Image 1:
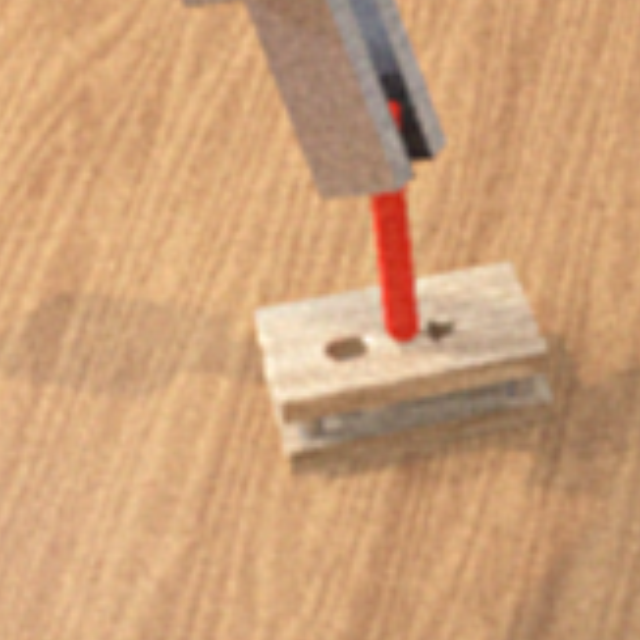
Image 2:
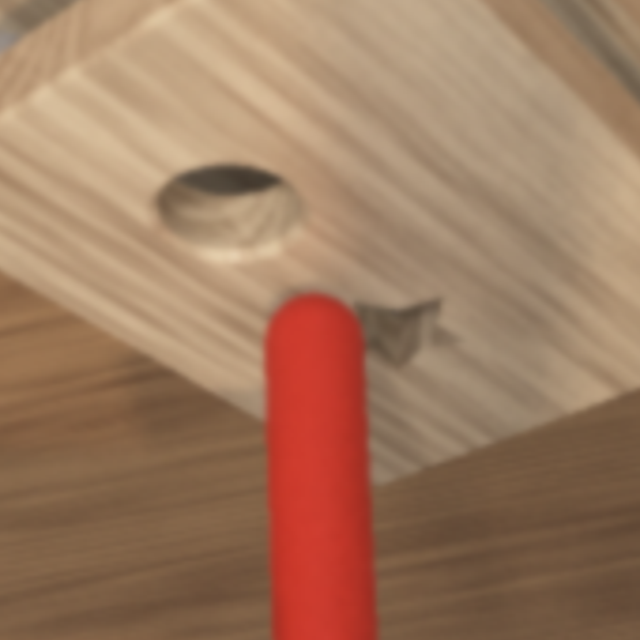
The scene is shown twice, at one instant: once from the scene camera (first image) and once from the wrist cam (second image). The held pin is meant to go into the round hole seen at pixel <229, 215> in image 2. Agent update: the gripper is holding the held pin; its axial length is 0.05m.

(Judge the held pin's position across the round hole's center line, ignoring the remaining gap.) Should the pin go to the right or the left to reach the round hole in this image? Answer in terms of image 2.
The left
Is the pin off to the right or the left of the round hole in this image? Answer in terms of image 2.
The right
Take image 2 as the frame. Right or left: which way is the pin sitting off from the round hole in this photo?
right
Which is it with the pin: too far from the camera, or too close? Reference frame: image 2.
Too far from the camera, 9.4 mm.
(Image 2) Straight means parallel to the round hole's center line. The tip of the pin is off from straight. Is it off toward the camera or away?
toward
